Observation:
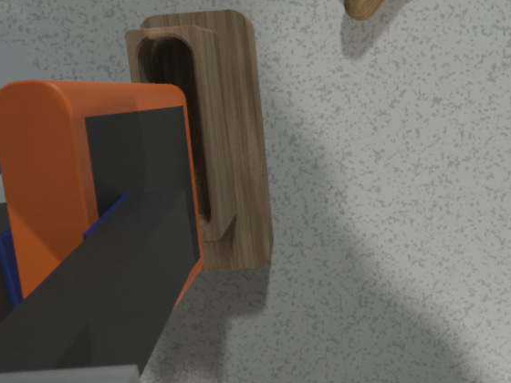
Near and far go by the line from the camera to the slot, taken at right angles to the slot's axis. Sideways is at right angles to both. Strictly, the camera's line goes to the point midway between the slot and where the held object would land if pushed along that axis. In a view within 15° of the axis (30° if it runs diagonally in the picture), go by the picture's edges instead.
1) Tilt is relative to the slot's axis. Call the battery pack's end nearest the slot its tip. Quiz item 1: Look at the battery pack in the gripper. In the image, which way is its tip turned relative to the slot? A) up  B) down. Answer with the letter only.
B
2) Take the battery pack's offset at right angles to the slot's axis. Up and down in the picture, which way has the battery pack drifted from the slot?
Down
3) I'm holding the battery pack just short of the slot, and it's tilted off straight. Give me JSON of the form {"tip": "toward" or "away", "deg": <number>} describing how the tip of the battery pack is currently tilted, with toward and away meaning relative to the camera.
{"tip": "away", "deg": 2}
